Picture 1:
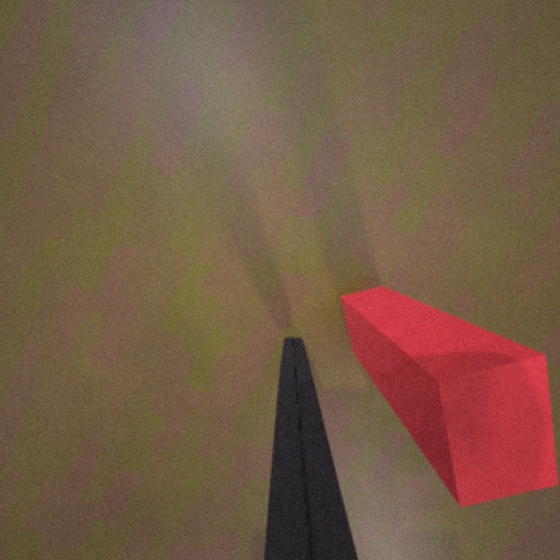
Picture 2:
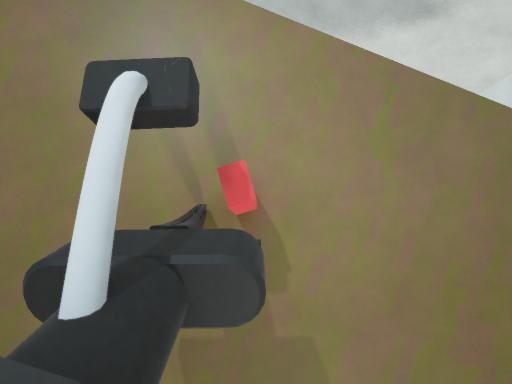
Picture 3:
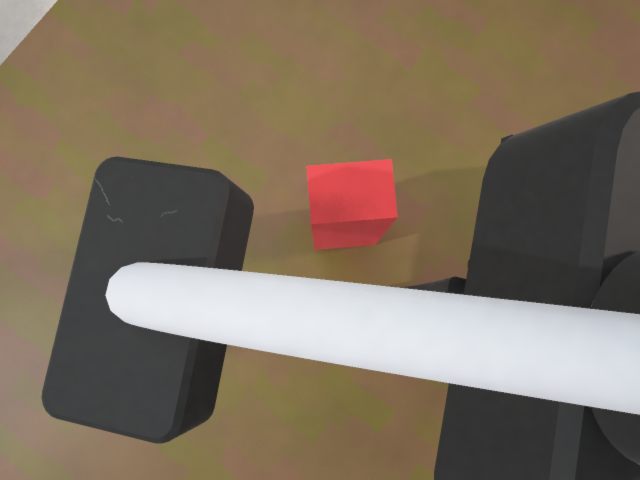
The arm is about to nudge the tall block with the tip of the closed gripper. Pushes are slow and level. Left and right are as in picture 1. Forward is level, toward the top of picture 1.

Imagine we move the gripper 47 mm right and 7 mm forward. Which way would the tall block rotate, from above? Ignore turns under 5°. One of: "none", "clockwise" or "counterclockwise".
counterclockwise
